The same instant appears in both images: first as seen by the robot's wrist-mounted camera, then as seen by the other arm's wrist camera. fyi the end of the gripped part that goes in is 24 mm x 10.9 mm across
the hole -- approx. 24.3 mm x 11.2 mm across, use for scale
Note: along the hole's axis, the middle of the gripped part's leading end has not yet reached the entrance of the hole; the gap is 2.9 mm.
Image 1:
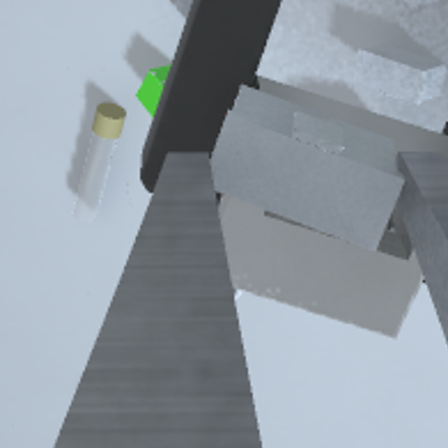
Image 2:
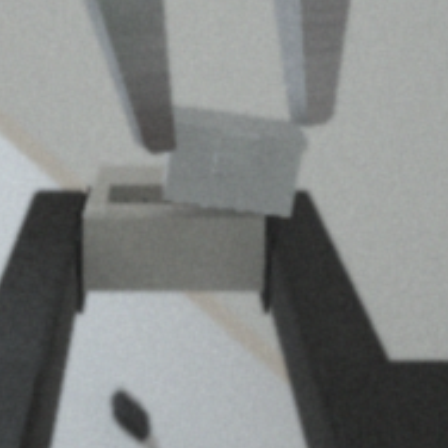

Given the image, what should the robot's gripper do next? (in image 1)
Tilt the gripped part's back end 5.0 deg right and 7.6 deg farther from the camera, pivoting on its leading end. Move the gripped part 4.6 mm right and 14.1 mm farther from the camera. Then guide it straight in.
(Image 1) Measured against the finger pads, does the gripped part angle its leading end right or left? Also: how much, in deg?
Right, 11.8 deg
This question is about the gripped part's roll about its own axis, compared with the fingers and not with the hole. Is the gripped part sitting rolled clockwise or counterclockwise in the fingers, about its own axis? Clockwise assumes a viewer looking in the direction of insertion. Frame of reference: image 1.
Clockwise
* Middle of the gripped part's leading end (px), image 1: (304, 142)
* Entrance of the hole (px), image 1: (348, 208)
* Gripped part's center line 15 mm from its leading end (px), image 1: (301, 181)
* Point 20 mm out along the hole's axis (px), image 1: (365, 283)
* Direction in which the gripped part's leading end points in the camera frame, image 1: [0.19, -0.20, 0.96]
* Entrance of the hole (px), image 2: (165, 193)
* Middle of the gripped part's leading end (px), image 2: (223, 197)
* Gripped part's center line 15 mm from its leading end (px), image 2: (236, 124)
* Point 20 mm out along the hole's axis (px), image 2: (165, 100)
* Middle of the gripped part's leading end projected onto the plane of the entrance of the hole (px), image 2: (223, 211)
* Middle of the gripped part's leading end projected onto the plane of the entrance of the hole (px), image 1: (303, 134)
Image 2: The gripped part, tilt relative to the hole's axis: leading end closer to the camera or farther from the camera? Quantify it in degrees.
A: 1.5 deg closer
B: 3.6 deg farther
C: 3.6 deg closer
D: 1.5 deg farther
B
